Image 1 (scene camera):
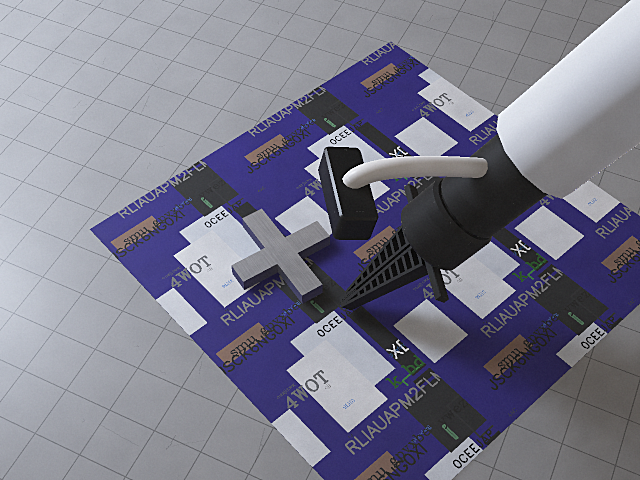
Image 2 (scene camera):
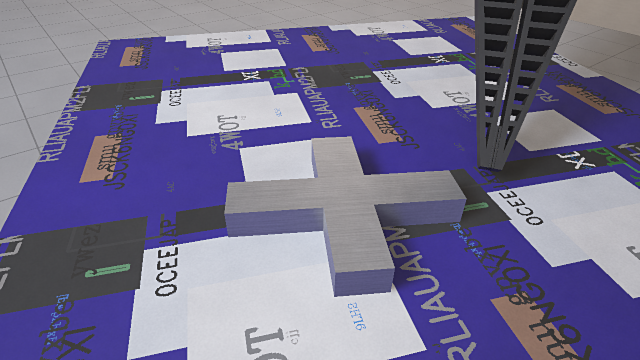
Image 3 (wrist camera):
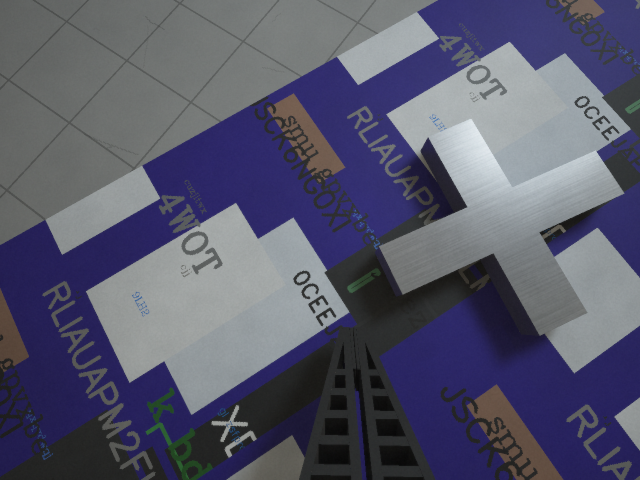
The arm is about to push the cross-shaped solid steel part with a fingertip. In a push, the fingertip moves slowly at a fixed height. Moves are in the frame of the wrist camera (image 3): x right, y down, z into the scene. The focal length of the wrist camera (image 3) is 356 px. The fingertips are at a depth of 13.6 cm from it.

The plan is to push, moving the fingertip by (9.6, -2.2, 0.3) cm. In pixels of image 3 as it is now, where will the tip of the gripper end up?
(598, 278)

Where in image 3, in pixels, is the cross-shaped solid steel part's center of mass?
(495, 223)

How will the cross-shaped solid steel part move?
It slides, and turns counterclockwise by about 40° (seen from above).

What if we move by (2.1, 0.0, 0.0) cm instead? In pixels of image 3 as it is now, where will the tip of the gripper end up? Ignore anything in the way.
(406, 338)
